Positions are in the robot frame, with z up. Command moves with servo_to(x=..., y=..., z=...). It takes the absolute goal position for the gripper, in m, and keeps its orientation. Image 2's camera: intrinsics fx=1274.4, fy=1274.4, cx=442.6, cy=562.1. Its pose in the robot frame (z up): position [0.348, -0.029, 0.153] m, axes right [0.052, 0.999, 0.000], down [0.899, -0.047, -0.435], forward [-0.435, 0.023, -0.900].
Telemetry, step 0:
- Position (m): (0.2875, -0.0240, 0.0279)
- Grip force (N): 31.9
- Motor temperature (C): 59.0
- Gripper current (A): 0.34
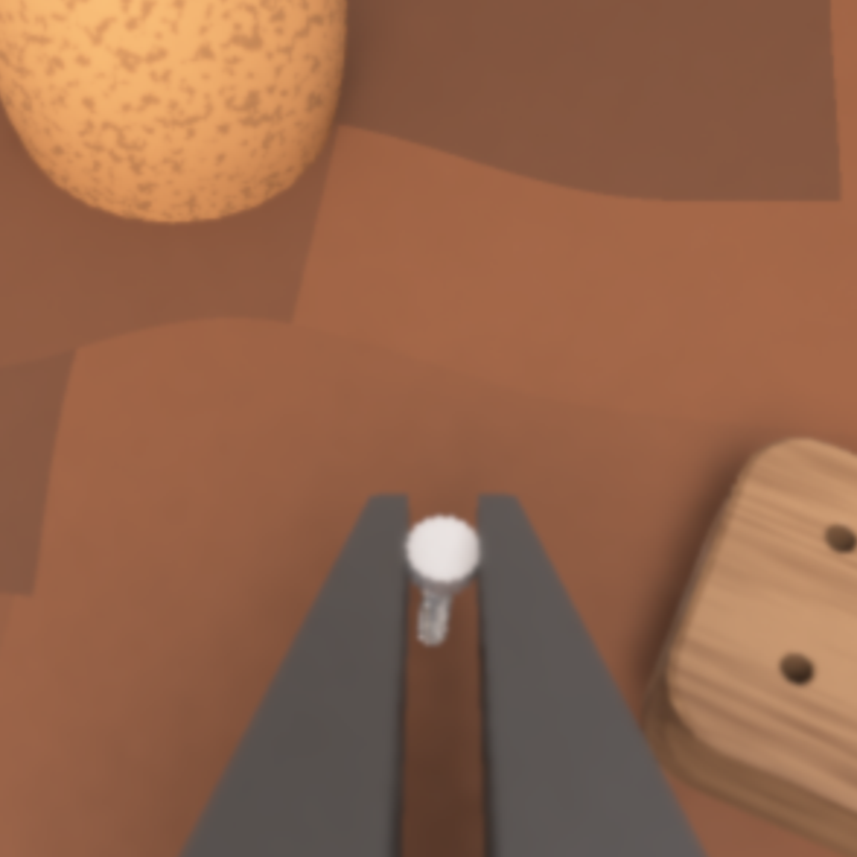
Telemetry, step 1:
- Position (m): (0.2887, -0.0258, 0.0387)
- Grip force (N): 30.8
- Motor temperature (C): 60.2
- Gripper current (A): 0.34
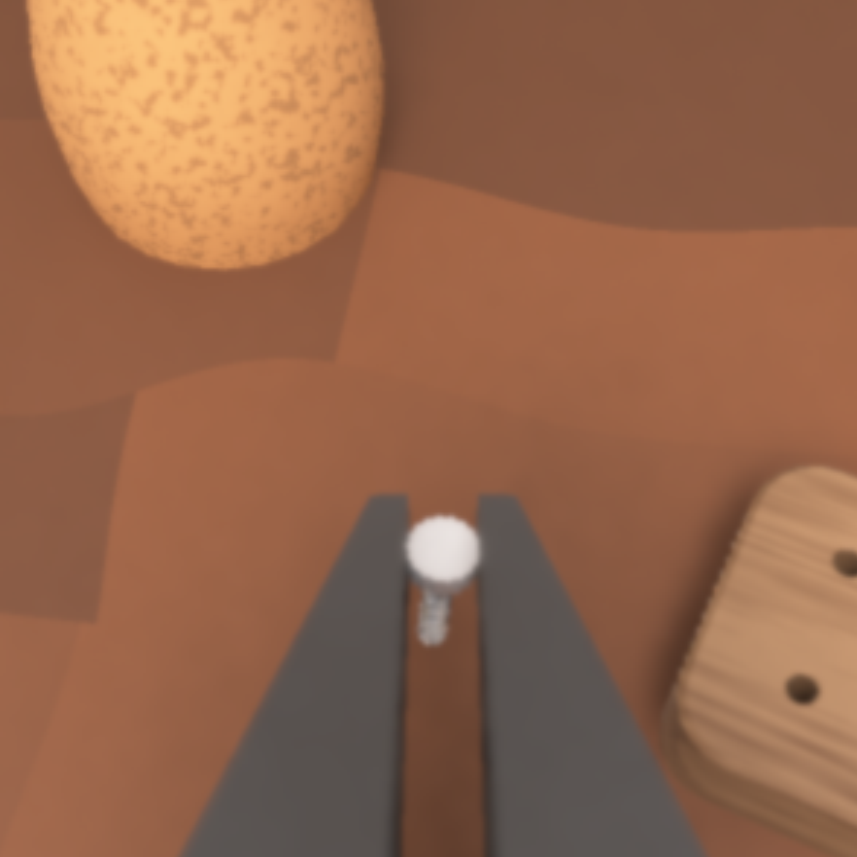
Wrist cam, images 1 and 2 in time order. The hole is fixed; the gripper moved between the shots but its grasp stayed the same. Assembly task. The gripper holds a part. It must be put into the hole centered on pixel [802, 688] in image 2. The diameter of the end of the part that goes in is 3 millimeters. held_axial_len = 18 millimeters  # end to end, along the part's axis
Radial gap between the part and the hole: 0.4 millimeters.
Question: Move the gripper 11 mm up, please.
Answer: servo_to(x=0.2887, y=-0.0258, z=0.0497)
